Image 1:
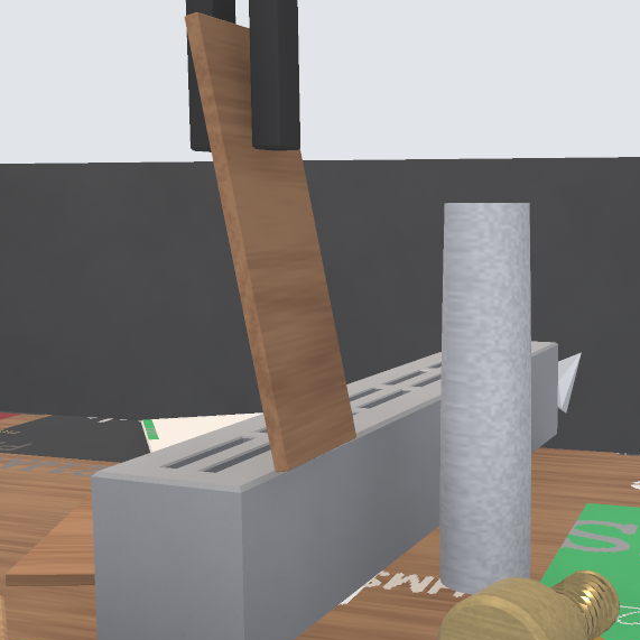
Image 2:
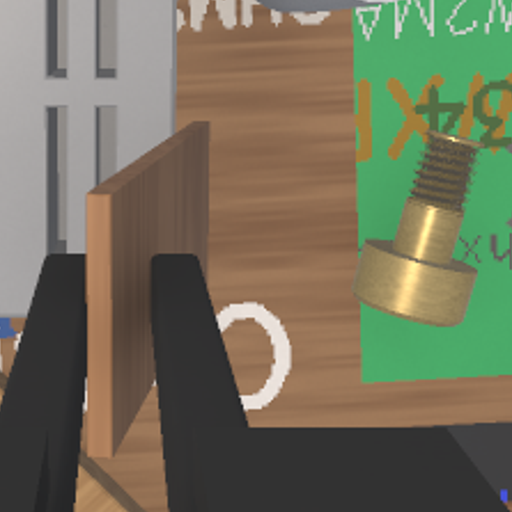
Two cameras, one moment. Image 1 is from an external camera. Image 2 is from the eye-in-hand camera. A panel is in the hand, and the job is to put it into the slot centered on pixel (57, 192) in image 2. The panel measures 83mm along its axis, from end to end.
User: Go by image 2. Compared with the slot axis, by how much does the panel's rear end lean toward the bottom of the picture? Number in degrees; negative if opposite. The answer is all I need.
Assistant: 0.4
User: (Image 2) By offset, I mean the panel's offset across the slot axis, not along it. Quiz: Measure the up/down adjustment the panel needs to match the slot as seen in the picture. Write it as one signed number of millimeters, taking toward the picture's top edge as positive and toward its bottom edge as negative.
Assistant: +2.0 mm
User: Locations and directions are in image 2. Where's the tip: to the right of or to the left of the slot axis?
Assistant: right
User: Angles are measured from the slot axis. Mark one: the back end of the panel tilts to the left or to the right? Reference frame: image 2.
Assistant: left
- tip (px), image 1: [318, 454]
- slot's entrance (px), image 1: [211, 451]
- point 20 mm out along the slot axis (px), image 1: [209, 354]
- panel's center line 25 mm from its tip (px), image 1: [293, 327]
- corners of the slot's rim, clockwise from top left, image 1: [161, 466], [242, 436], [256, 437], [176, 468]
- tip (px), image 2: [200, 204]
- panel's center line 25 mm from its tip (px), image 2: [179, 230]
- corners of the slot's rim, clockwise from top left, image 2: [47, 107], [66, 107], [66, 274], [48, 274]
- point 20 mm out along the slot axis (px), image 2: [50, 210]
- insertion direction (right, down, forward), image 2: [0.01, -0.17, 0.99]
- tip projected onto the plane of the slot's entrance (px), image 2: [200, 202]
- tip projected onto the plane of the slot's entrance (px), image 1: [318, 463]
